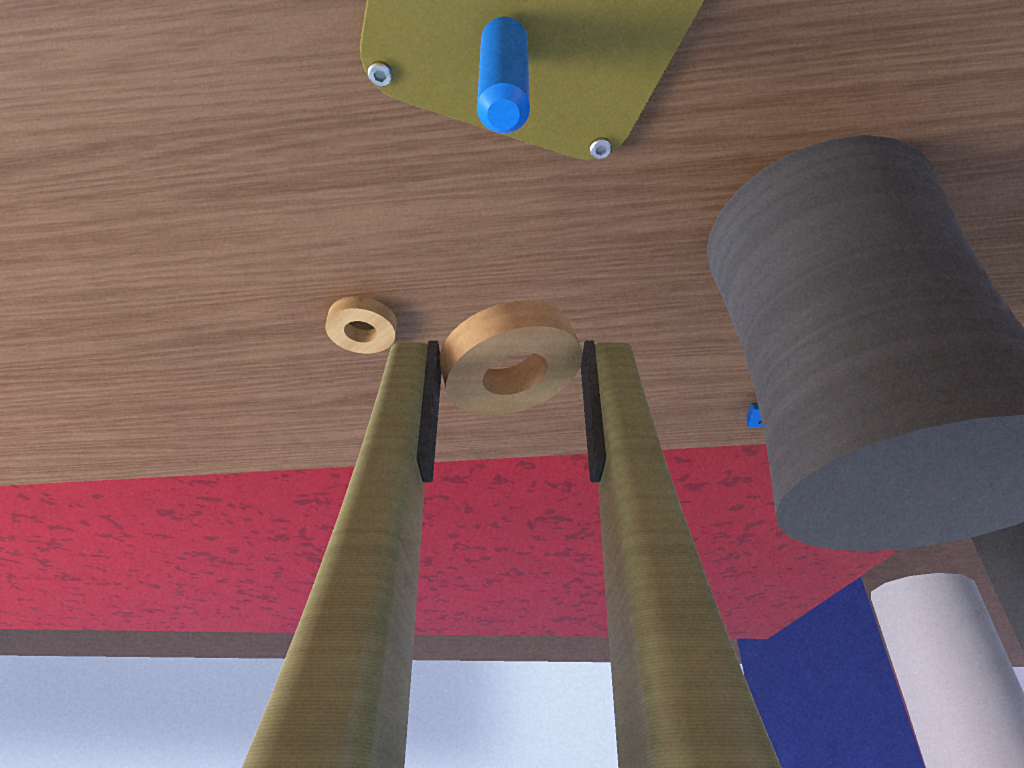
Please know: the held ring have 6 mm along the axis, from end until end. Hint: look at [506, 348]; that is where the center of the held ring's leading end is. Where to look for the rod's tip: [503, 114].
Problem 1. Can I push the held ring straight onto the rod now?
Not yet. Tilt the held ring's tail end 16° left, pivoting on its leading end. Move the held ring 0.9 mm left and 16.6 mm toward the camera. Then slide it straight on.

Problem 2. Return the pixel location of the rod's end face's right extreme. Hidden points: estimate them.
[519, 114]

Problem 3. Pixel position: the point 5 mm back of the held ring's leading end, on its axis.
[514, 370]

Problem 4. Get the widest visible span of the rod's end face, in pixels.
32 px

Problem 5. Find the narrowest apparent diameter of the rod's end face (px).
30 px

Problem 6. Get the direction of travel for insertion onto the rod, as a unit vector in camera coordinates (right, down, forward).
[0.00, -0.81, 0.59]

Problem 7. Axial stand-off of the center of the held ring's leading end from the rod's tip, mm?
43.8 mm

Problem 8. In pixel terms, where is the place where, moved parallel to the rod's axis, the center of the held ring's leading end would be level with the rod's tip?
[507, 188]
